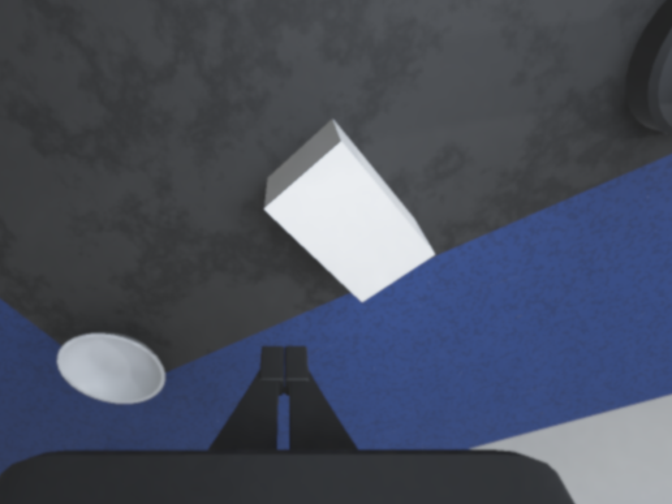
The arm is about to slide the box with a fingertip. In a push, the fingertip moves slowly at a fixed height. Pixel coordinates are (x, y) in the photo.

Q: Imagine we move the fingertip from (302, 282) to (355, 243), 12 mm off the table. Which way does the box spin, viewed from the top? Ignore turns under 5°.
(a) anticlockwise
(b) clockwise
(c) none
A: a
